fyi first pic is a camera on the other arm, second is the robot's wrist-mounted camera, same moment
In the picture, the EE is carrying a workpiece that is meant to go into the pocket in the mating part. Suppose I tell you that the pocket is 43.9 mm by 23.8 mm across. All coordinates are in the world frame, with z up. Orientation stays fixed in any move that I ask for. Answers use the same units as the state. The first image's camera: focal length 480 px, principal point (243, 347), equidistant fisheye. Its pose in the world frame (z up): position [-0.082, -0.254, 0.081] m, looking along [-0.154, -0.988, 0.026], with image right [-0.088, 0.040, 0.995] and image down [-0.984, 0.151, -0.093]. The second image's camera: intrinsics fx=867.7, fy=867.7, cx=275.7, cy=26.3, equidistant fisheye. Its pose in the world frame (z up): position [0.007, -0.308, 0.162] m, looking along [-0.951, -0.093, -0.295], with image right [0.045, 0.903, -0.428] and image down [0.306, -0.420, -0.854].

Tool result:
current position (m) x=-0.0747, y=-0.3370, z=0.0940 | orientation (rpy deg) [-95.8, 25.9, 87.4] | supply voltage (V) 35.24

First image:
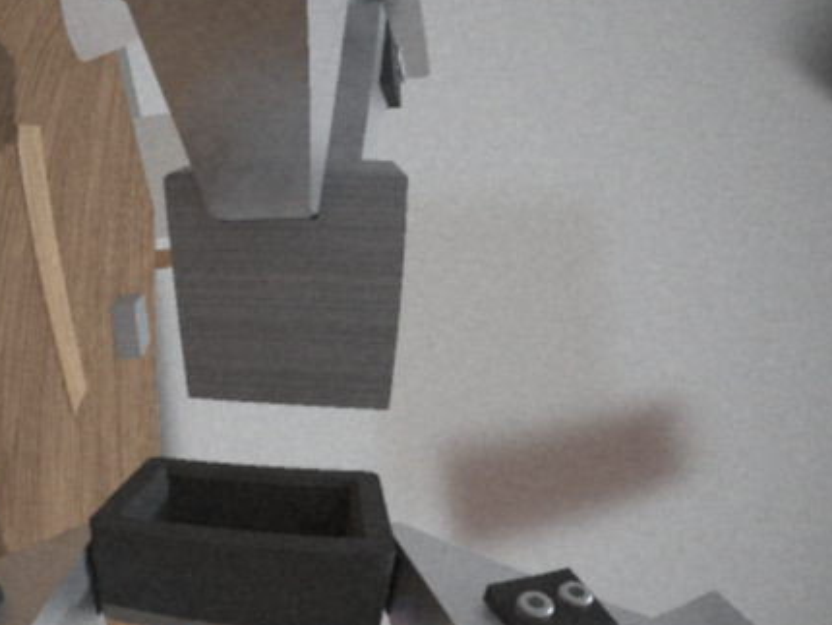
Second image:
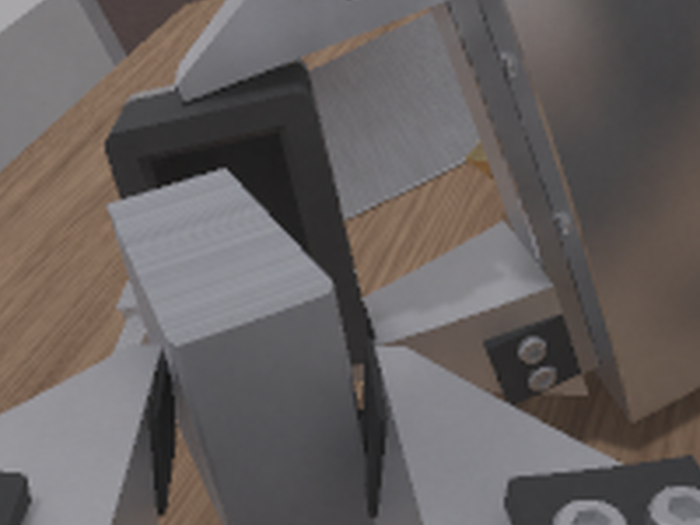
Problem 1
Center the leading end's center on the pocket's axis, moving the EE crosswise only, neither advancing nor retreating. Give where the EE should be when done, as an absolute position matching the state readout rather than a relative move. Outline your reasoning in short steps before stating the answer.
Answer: Now at x=-0.0747, y=-0.3370, z=0.0940
Move by x=0.0009, y=0.0032, z=-0.0084
x: -0.0747 + 0.0009 = -0.0738
y: -0.3370 + 0.0032 = -0.3338
z: 0.0940 - 0.0084 = 0.0856
Final answer: x=-0.0738, y=-0.3338, z=0.0856

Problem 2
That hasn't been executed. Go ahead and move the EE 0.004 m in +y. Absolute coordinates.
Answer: x=-0.0747, y=-0.3330, z=0.0940
